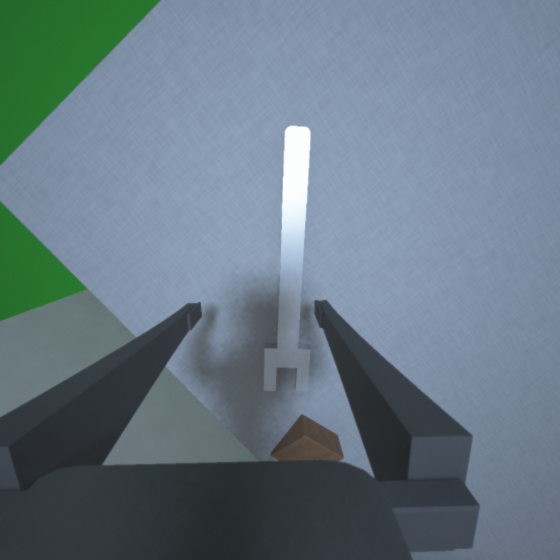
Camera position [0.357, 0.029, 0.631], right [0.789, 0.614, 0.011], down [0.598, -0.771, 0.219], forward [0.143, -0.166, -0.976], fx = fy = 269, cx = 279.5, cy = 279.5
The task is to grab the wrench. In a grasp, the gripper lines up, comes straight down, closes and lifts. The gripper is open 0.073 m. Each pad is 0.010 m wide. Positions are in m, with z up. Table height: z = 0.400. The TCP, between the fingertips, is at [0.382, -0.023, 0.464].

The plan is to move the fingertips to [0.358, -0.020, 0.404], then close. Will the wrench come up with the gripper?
No

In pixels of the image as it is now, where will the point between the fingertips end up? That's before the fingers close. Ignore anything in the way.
[242, 267]

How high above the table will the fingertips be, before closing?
0.004 m
